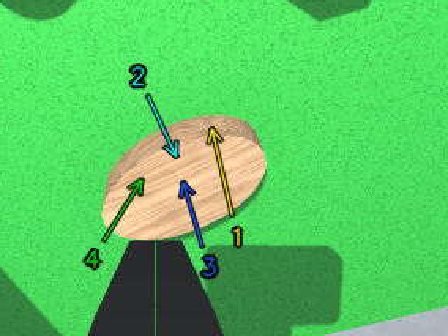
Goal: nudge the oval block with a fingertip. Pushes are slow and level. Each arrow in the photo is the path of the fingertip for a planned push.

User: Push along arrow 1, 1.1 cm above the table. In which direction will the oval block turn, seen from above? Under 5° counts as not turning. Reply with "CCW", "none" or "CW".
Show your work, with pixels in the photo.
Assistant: The push goes from (232, 215) to (212, 129).
In the photo, it goes mostly up.
The center of mass is at (181, 177). Projected to the push's height, it's at (180, 173).
The push's line passes right of the center of mass.
Pushing up, right of the center of mass, turns it counterclockwise.
Answer: CCW
